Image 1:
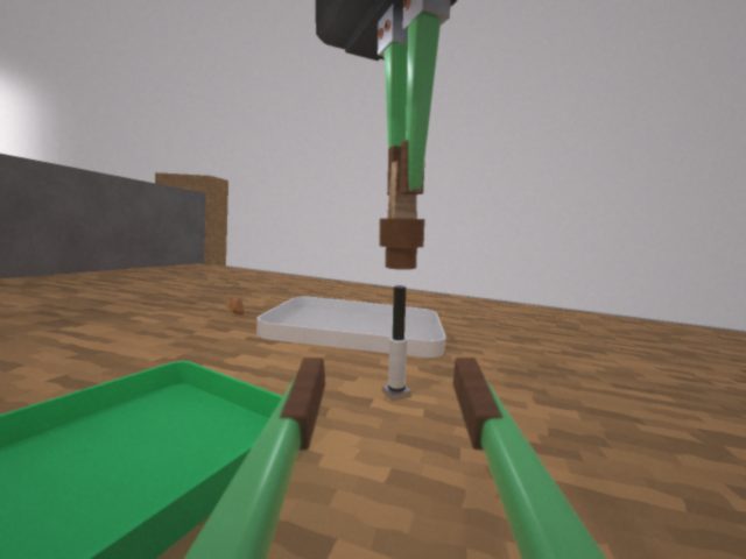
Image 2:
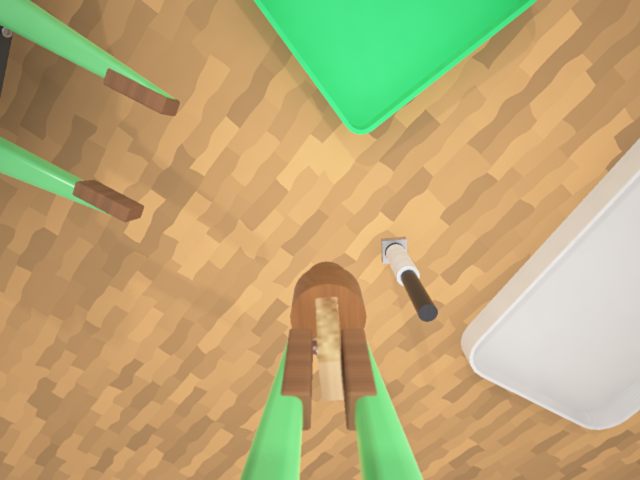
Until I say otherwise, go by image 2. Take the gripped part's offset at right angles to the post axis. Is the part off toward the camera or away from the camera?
toward the camera
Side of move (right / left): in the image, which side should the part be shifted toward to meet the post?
Right
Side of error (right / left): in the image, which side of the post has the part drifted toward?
Left
